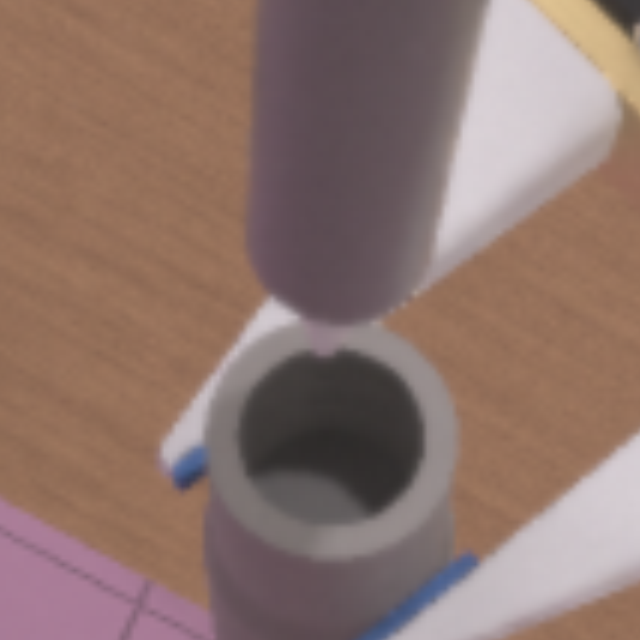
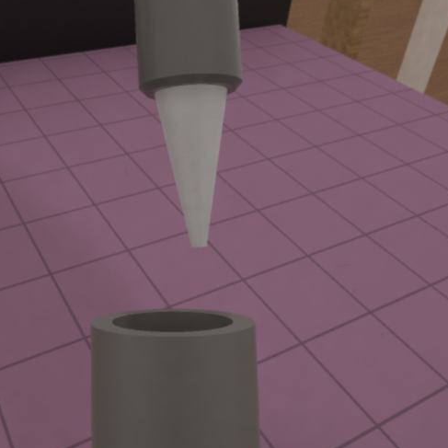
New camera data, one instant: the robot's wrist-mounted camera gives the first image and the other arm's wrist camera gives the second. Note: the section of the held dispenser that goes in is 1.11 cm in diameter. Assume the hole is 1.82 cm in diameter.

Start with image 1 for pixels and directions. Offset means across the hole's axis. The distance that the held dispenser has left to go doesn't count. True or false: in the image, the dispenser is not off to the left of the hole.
False

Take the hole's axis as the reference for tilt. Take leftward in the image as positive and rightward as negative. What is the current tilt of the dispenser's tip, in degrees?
3°

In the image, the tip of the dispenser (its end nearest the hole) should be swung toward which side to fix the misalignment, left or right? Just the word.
right

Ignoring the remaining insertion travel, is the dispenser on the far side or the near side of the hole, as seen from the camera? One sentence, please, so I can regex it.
It is on the far side.

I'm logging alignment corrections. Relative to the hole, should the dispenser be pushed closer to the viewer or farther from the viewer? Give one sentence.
It should be pushed closer to the viewer.

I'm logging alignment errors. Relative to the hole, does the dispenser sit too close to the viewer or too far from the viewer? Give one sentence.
It sits too far from the viewer.
